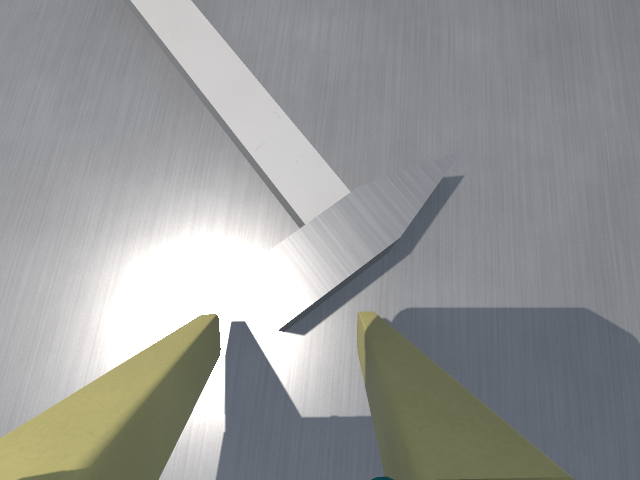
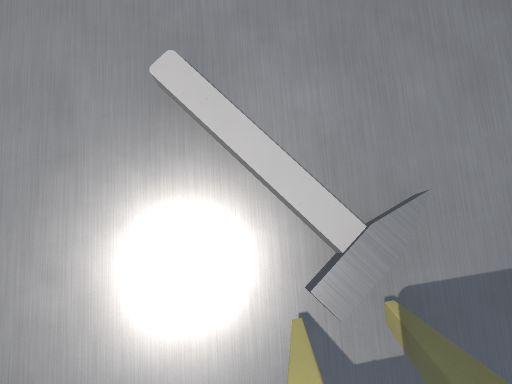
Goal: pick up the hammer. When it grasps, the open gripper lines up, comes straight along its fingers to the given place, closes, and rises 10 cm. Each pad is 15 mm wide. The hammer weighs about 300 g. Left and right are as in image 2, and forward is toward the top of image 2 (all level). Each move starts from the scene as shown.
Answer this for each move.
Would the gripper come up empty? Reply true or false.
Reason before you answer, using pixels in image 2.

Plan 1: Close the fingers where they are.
Open fingertips: (303, 327) and (384, 312)
Their height above the table: 15 mm
Way in: clear.
The fingers overlap it by 6 mm from their tips.
They only catch its edge, so the first finger pushes it aside.
Answer: true

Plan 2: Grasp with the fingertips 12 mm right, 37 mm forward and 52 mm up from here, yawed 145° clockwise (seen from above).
Open fingertips: (364, 289) and (435, 211)
Their height above the table: 67 mm
Way in: clear.
Between the pads: nothing. They close 45 mm short of it.
Answer: true
